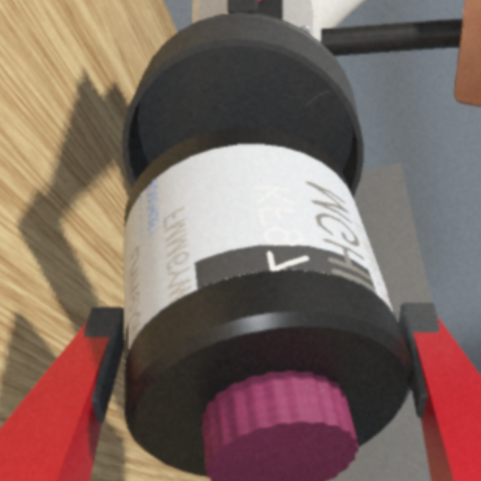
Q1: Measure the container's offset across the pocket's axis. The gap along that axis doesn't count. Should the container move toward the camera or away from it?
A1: toward
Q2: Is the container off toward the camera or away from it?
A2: away
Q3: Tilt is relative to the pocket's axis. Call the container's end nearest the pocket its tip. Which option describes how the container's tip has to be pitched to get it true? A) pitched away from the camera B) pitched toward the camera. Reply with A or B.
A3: A
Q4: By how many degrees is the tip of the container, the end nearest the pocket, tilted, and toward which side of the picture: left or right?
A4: 10° to the left
